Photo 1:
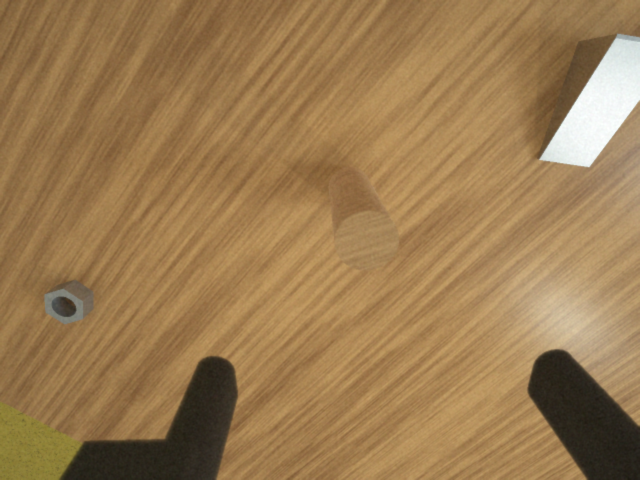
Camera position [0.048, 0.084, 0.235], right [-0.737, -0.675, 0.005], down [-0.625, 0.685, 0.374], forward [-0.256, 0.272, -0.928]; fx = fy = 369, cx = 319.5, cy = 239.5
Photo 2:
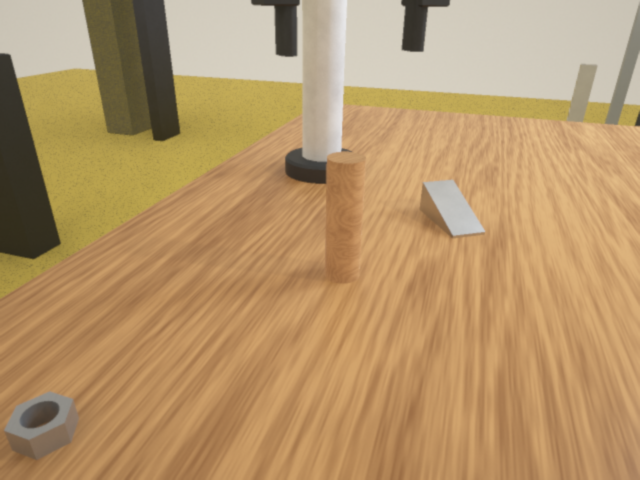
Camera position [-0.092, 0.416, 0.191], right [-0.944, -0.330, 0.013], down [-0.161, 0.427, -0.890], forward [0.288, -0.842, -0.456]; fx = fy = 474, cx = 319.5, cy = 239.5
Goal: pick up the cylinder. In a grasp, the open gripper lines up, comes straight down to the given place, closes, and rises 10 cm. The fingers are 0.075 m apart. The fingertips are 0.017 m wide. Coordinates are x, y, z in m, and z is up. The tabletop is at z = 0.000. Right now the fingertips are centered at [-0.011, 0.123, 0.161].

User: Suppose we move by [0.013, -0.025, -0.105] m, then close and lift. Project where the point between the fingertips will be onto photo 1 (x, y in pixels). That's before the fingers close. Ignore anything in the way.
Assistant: [366, 181]

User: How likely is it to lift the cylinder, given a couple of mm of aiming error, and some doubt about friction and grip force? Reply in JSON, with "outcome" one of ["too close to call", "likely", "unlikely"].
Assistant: {"outcome": "too close to call"}
